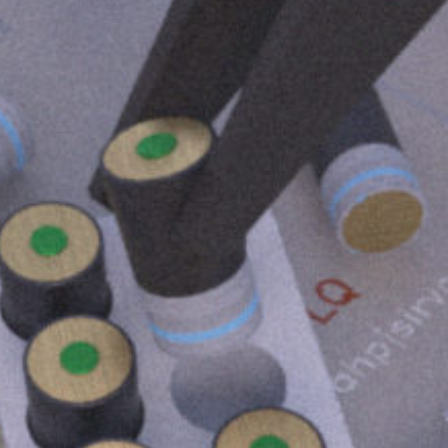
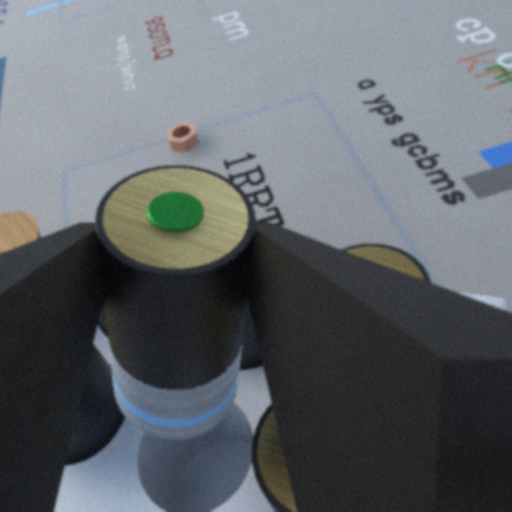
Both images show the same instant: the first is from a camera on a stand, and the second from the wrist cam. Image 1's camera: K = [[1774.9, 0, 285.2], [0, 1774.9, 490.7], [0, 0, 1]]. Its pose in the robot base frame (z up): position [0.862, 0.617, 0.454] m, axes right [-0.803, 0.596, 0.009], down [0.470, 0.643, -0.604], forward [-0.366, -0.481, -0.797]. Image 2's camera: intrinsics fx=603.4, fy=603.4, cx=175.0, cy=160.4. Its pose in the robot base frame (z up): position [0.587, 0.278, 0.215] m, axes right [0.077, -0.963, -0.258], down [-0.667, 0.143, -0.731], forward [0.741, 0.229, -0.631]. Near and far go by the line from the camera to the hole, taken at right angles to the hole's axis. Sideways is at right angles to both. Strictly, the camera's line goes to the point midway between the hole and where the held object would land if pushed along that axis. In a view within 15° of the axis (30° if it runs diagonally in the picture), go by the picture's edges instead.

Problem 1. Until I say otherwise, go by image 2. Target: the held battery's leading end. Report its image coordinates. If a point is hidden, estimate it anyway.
(175, 380)
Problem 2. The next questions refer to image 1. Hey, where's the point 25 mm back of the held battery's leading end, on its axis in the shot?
(188, 255)
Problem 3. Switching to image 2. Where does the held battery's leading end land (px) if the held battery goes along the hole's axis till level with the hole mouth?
(210, 433)
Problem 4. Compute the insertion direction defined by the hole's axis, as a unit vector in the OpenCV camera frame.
[0.34, 0.74, 0.58]
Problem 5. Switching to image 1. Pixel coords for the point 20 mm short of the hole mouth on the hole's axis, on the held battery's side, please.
(229, 347)
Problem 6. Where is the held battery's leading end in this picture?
(207, 324)
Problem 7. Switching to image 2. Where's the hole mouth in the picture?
(194, 449)
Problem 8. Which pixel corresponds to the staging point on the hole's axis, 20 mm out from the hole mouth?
(170, 415)
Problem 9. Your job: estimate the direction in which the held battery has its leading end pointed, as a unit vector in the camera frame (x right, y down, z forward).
[0.00, 0.79, 0.62]
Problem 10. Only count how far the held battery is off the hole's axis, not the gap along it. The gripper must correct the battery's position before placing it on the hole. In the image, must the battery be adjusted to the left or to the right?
To the left
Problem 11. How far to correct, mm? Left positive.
6 mm
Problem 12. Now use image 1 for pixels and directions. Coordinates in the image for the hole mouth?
(228, 386)
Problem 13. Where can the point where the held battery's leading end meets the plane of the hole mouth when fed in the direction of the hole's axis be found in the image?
(207, 382)
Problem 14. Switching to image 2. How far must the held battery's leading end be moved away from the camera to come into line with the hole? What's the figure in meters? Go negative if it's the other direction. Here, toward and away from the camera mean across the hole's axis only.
-0.001
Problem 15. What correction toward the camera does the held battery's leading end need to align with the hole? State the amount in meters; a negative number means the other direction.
0.001
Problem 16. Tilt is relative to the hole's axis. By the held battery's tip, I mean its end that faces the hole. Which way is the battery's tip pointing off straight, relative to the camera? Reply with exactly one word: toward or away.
away
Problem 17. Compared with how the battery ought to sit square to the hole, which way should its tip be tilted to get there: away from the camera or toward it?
Toward it
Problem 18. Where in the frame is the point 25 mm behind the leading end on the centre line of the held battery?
(175, 322)
